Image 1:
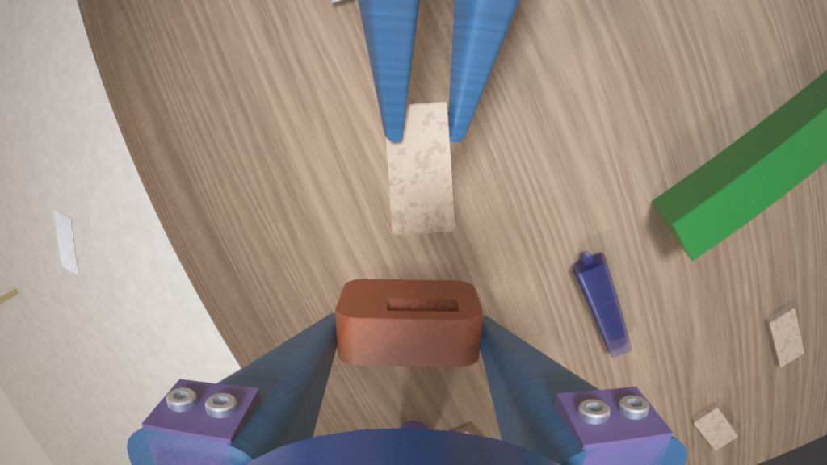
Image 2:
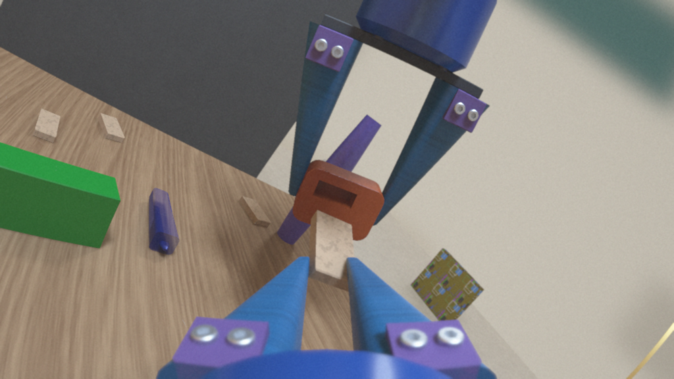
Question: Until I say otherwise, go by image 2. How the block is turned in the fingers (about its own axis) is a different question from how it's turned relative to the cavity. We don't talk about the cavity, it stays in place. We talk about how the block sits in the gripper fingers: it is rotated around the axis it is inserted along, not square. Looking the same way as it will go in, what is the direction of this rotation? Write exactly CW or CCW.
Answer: CW

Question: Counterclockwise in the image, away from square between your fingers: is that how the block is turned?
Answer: No

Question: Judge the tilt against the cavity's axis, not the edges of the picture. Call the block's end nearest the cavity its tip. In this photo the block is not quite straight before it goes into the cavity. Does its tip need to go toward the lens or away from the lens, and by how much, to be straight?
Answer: Away from the lens, 12°

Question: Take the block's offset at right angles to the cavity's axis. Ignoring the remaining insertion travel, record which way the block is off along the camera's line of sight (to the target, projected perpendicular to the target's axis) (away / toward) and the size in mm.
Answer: Away, 4.8 mm

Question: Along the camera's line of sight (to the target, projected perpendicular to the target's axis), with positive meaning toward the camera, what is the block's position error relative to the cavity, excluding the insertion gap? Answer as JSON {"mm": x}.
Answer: {"mm": -4.8}

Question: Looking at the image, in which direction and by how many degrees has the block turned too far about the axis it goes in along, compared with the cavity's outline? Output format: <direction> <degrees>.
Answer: clockwise 7

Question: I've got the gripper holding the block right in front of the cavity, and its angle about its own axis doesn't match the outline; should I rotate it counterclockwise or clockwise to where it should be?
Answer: Rotate it 7° counterclockwise.

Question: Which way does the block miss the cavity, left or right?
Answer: left
